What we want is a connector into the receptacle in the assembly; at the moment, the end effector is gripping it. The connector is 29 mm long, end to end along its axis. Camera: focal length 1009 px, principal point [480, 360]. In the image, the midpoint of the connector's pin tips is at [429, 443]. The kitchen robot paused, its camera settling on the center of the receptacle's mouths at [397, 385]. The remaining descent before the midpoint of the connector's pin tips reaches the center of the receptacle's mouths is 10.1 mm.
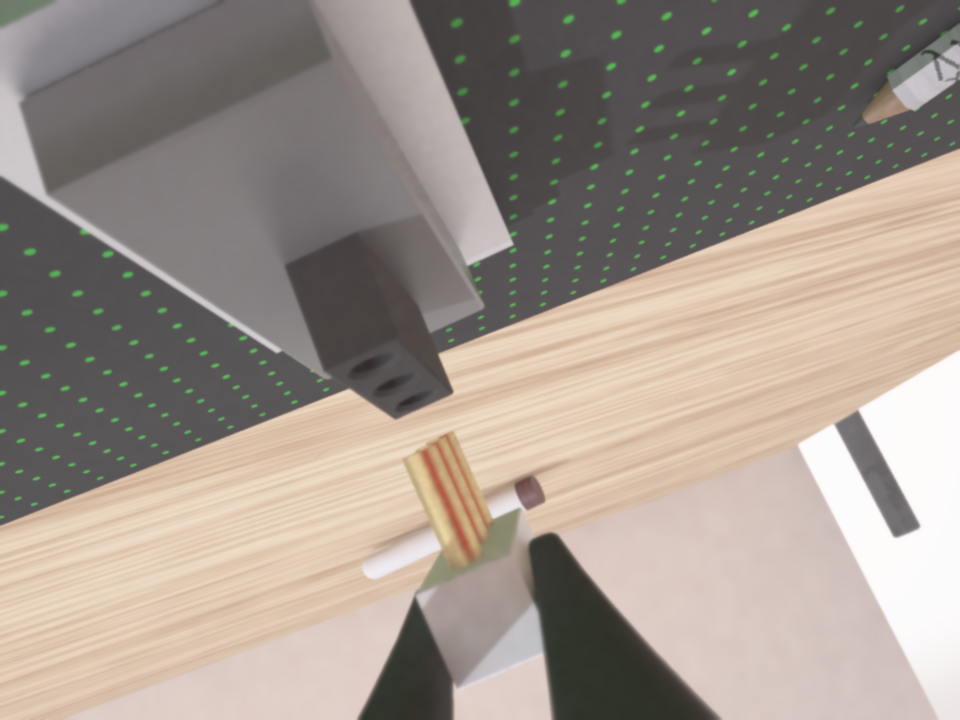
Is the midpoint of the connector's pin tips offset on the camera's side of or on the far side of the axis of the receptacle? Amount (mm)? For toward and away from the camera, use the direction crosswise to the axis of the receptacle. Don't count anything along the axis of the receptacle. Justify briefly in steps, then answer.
Leading end at [429, 443], receptacle at [397, 385]
Gap along the axis ≈ 10.1 mm
Pushed straight in, it lands at [404, 380]
Its miss has a component of 1.9 px towards the camera
Scale that way ≈ 2.02 px/mm
Offset = 1.9 / 2.02 = 0.9 mm
So: camera's side, 0.9 mm

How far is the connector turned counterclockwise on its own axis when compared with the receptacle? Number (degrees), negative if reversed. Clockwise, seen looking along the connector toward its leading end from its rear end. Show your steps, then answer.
Across its leading end, its midline runs from [416, 450] to [443, 437]
Matched to the receptacle, that would run from [416, 450] to [443, 437]
So it's rolled about 0°
So: 0

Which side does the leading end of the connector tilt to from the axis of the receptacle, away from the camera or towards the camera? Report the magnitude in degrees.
towards, 15°

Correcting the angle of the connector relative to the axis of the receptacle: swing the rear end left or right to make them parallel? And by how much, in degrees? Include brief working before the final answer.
Leading end at [429, 443]
20 mm back along its center line: [487, 573]
If it were straight, that would be at [482, 577]
The difference has a component of 5.9 px right
At about 7.24 px/mm, that's 5.9 / 7.24 = 0.8 mm
Its rear end leans asin(0.8 / 20) = 2° that way, so its leading end points left
So: left, 2°

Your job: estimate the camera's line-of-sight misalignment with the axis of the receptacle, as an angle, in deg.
73°

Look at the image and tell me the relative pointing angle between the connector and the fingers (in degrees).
77°

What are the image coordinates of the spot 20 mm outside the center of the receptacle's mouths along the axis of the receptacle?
[447, 512]

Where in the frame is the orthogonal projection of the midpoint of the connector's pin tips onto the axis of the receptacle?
[422, 448]
